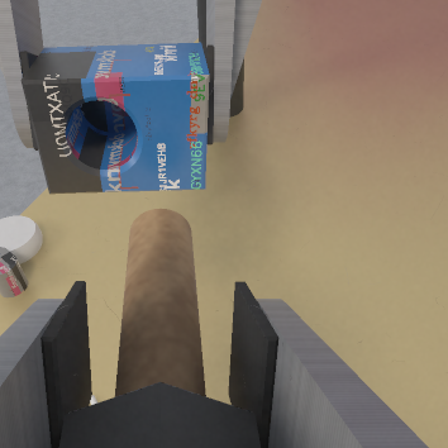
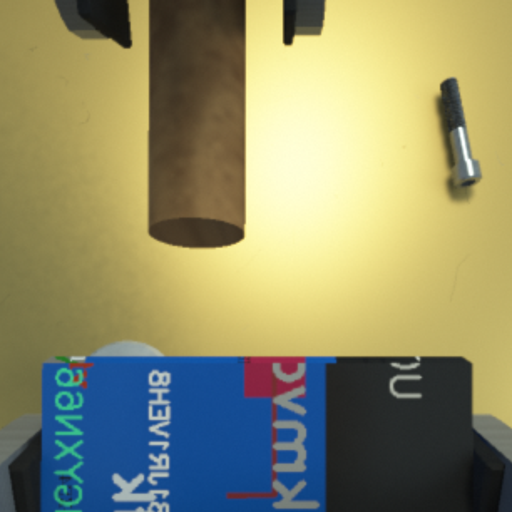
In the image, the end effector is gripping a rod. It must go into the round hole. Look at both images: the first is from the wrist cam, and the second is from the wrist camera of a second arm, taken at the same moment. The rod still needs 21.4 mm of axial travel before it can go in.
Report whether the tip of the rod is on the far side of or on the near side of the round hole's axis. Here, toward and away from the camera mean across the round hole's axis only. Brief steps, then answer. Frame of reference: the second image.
The second image: leading end at (197, 234), round hole at (298, 367)
The first image: leading end at (160, 234), round hole at (101, 139)
Let g be the gap along the axis, d the offset away from the second image's camera, and s the offset to the right in the second image
s ≈ -13.9 mm
In the second image it looks 20.2 mm out along the axis: 1.0 g - 0.08 d - 0.01 s = 20.2
In the first image it looks 16.8 mm out along the axis: 0.43 g + 0.84 d + 0.33 s = 16.8
Solving: g = 21.2 mm, d = 14.6 mm
Final answer: Far side
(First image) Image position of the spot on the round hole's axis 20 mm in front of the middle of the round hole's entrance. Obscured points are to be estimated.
(91, 179)
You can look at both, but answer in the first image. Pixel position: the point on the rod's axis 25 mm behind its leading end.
(160, 312)
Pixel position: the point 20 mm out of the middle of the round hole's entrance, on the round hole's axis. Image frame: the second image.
(298, 209)
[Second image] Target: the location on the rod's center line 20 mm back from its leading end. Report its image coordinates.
(197, 104)
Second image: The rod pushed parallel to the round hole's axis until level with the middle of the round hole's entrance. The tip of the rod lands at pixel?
(196, 375)
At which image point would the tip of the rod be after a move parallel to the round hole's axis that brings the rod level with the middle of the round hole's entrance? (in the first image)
(160, 187)
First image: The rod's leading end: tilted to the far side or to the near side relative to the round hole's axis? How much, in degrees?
0°
